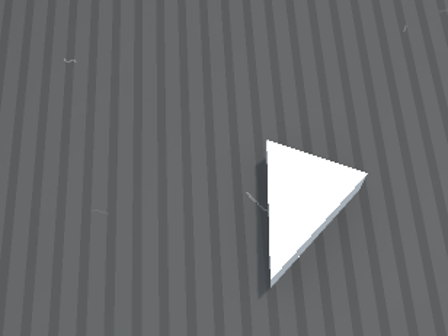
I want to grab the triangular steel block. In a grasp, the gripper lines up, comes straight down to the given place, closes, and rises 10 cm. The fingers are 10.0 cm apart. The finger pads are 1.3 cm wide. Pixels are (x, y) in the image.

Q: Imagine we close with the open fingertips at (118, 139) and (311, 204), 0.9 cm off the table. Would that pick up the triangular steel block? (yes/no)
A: no
